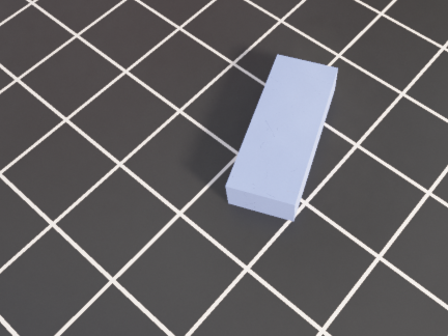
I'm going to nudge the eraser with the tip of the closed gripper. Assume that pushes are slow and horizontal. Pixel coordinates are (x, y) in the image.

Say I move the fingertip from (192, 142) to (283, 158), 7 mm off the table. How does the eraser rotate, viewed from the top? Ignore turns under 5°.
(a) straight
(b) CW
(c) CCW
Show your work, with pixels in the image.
In the image, it goes mostly right.
The center of mass is at (285, 133).
The push's line passes below the center of mass.
Pushing right, below the center of mass, turns it counterclockwise.
Answer: c
